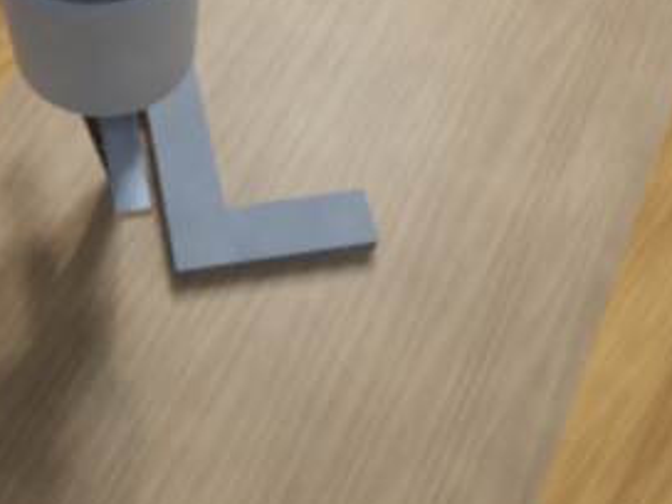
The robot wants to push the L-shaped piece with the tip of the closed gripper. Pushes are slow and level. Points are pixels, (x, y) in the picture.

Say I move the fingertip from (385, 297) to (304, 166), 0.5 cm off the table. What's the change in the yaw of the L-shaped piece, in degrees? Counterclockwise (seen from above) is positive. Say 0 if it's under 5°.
35
